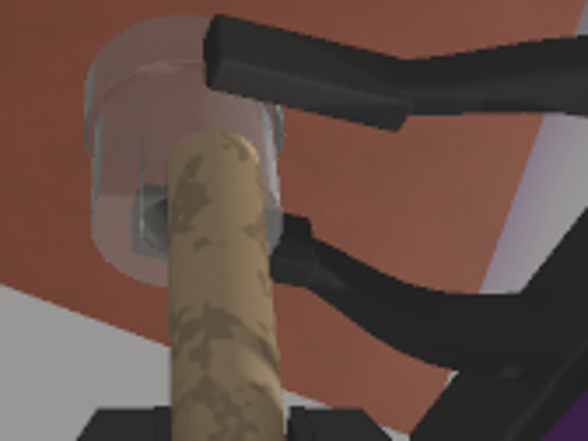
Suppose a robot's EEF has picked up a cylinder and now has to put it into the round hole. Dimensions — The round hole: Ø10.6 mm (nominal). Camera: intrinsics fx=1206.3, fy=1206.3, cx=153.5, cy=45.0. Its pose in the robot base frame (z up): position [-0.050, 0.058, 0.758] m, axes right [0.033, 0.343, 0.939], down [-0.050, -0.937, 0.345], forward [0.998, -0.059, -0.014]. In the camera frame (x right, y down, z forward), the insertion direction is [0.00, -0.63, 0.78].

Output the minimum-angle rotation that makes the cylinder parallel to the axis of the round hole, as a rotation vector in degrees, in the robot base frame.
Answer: [0, 1, 2]
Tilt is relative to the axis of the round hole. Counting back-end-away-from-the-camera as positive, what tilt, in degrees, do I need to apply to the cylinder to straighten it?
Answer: 2 degrees
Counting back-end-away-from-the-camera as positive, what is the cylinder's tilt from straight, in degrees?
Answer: -2 degrees
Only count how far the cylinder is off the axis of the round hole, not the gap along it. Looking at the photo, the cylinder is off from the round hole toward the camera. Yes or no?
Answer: Yes
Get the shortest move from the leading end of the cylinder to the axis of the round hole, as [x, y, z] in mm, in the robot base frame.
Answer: [6.1, -8.9, 0.1]
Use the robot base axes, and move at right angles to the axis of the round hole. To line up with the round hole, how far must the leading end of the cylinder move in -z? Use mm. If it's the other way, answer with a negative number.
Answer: -0.1
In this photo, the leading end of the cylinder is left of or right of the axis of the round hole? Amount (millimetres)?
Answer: 3.3 mm right
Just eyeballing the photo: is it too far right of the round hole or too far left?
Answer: It's too far right.
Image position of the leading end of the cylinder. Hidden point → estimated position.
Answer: [212, 164]
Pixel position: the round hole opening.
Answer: [186, 226]
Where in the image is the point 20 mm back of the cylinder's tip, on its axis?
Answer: [220, 305]
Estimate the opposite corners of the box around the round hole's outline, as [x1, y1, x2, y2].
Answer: [140, 194, 231, 256]
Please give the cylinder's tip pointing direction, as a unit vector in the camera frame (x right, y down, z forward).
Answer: [0.00, -0.61, 0.80]
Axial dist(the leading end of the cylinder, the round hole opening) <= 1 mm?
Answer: yes
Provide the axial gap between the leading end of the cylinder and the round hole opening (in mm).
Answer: 0.3
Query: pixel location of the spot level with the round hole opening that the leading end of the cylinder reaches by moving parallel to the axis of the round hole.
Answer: [212, 162]
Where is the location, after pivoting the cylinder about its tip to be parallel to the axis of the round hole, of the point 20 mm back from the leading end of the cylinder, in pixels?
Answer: [220, 310]
